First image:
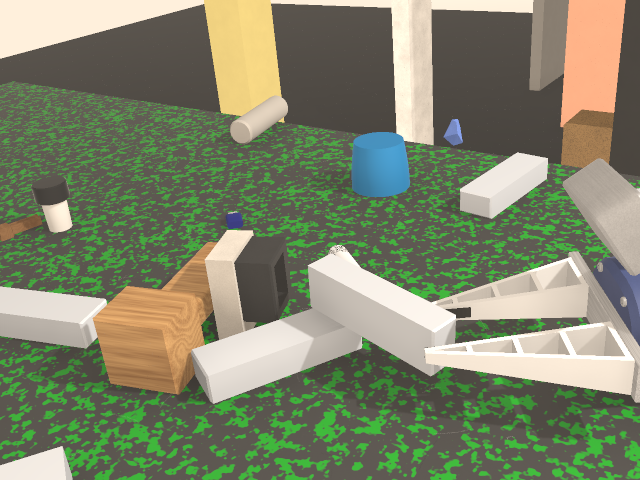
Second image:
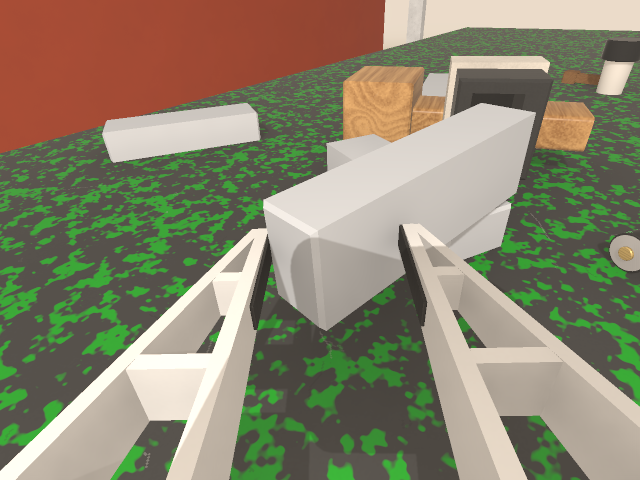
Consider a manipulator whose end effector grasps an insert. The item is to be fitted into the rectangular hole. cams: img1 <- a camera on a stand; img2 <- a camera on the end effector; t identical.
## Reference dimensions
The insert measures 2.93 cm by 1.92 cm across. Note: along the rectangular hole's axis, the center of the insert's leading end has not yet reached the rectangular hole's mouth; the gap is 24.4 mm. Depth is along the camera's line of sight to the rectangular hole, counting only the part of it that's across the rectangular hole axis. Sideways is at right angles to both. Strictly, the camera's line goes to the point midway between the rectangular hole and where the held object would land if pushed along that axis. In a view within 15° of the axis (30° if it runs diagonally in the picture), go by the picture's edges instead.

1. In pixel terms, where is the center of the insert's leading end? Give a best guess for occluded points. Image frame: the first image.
(319, 279)
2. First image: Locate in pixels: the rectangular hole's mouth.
(281, 280)
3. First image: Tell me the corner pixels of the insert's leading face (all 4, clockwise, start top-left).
(308, 265), (328, 255), (331, 292), (310, 303)
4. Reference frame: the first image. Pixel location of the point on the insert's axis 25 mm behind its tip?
(348, 294)
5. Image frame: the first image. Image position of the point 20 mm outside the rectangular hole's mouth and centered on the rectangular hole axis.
(312, 281)
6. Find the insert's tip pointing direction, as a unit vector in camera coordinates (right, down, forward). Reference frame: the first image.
[-0.67, -0.33, 0.66]
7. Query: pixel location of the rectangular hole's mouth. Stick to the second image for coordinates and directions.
(491, 130)
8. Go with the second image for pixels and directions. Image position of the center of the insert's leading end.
(500, 147)
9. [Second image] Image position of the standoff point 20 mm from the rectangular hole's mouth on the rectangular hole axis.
(496, 147)
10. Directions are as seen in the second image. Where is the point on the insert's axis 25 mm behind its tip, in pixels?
(462, 169)
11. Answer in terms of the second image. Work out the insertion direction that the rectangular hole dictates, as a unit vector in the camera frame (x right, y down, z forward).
[0.25, -0.54, 0.81]
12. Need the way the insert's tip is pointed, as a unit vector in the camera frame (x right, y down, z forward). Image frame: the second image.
[0.75, -0.42, 0.51]
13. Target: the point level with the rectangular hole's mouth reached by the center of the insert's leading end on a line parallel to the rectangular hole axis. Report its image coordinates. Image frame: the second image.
(493, 127)
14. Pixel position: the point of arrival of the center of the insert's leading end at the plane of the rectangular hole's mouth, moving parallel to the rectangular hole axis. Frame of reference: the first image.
(281, 277)
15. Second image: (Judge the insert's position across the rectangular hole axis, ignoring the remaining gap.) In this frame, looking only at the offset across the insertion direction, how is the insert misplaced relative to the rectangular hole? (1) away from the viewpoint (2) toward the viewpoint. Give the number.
2
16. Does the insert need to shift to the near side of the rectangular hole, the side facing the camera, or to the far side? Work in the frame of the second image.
far
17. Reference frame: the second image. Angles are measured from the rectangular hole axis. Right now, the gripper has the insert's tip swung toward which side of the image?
Right
